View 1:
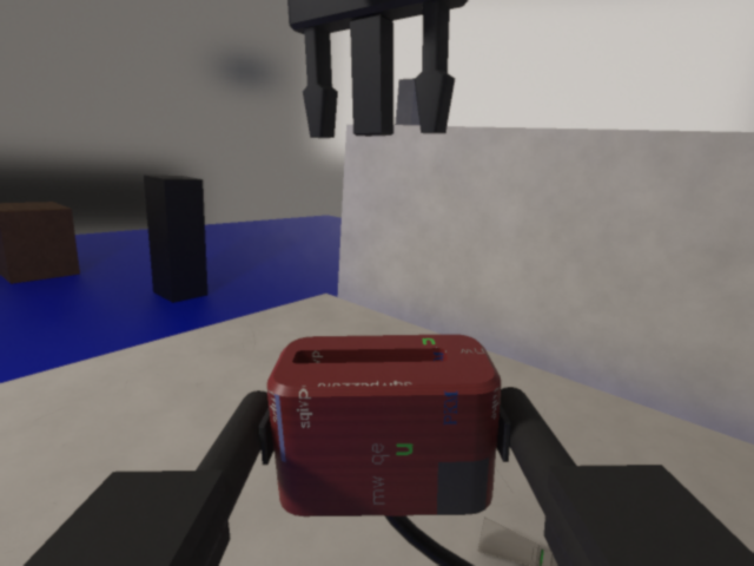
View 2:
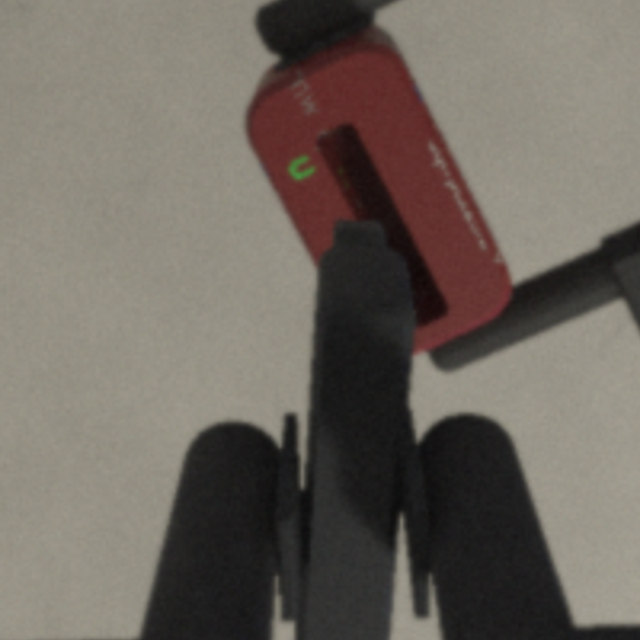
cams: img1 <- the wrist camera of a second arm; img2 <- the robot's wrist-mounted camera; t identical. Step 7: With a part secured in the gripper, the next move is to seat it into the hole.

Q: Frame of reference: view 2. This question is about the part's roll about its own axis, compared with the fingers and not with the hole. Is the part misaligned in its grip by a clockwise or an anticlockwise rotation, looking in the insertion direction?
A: Clockwise

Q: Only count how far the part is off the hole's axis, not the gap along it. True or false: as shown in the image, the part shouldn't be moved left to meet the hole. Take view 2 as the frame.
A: True

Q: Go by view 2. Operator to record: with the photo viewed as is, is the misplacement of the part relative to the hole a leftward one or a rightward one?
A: Leftward

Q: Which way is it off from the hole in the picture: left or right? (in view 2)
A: Left

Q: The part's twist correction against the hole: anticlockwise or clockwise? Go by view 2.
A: The twist correction is anticlockwise.
